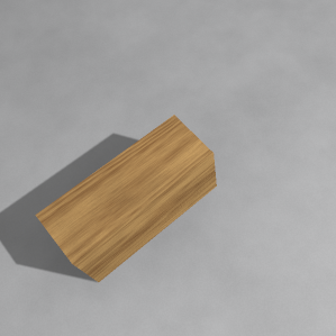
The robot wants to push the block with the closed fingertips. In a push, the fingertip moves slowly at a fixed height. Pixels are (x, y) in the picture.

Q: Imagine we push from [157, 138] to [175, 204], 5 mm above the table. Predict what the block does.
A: It slides, and turns clockwise by about 40° (seen from above).

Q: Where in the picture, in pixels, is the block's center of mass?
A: [136, 198]

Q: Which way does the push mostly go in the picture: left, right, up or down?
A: down
